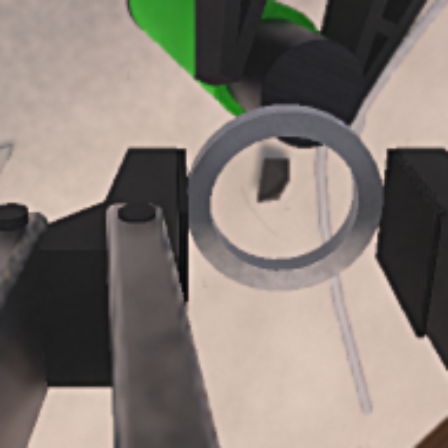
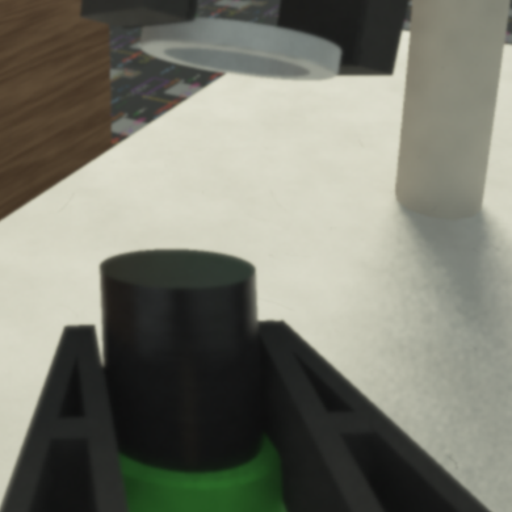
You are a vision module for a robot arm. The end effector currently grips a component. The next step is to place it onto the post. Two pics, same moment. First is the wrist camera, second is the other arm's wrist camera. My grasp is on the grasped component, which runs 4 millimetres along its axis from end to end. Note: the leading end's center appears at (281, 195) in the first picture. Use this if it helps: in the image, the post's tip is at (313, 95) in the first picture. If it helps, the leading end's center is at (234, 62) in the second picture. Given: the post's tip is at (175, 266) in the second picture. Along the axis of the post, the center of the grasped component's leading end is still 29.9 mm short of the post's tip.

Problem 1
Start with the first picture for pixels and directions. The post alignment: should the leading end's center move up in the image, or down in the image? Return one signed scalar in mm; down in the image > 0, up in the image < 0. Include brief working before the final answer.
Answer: Leading end at (281, 195), post at (313, 95)
Gap along the axis ≈ 29.9 mm
Pushed straight on, it lands at (226, 137)
Its miss has a component of 35.3 px down in the image
Scale that way ≈ 4.73 px/mm
Offset = 35.3 / 4.73 = 7.5 mm
Answer: -7.5
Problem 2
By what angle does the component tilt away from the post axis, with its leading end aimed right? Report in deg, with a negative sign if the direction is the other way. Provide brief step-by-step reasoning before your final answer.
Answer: Leading end at (281, 195)
10 mm back along its center line: (289, 222)
If it were straight, that would be at (305, 221)
The difference has a component of 14.7 px left
At about 6.15 px/mm, that's 14.7 / 6.15 = 2.4 mm
Its back end leans asin(2.4 / 10) = 14° that way, so its leading end points right
Answer: 14
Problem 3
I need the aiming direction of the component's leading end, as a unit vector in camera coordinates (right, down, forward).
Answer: [0.00, -0.37, 0.93]
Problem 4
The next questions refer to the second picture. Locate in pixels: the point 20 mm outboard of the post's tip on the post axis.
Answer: (170, 132)
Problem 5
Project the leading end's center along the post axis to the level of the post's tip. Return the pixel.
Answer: (242, 242)
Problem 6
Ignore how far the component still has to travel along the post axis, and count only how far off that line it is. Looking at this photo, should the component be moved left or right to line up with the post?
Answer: It should be moved left.
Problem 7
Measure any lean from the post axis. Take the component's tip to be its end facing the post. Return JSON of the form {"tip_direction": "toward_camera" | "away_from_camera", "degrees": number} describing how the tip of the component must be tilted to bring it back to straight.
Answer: {"tip_direction": "away_from_camera", "degrees": 9}
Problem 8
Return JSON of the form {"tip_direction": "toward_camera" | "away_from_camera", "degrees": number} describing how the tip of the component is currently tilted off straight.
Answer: {"tip_direction": "toward_camera", "degrees": 9}
